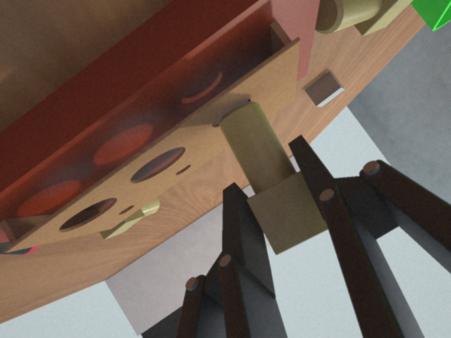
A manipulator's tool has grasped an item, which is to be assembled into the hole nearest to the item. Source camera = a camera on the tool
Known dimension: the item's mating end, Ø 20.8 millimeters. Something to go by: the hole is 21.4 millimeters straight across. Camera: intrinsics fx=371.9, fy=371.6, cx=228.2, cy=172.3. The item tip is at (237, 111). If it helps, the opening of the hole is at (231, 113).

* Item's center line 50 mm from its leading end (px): (290, 209)
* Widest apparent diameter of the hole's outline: 47 px
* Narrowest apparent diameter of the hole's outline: 12 px
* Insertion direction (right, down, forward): [-0.56, -0.82, 0.12]
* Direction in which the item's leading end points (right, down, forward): [-0.46, -0.88, 0.09]
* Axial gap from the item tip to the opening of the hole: 1.1 mm
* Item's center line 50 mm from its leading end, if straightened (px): (301, 203)
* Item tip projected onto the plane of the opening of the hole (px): (235, 109)
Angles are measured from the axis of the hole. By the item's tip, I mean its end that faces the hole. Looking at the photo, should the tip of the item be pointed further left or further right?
It should be pointed further left.
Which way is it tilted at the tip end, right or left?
right
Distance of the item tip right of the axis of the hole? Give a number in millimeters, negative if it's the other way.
2.7
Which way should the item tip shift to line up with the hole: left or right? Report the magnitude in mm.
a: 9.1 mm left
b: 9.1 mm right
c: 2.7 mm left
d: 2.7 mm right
c
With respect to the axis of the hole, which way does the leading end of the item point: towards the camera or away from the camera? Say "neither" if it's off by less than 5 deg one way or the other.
neither
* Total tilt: 6.5 deg
